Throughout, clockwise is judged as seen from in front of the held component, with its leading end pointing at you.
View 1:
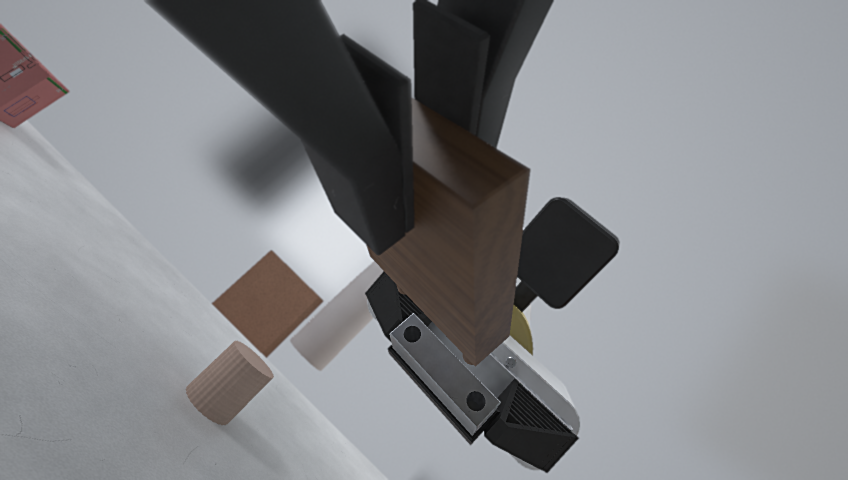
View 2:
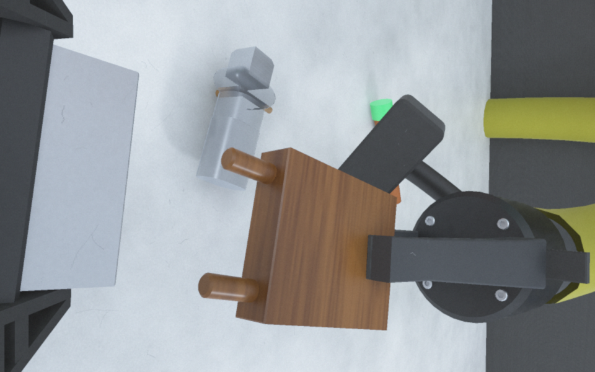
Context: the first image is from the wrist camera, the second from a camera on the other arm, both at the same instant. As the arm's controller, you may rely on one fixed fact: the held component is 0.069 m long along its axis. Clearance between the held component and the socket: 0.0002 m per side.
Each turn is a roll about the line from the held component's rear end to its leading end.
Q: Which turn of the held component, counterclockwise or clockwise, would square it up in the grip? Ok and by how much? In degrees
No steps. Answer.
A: clockwise, 3 degrees
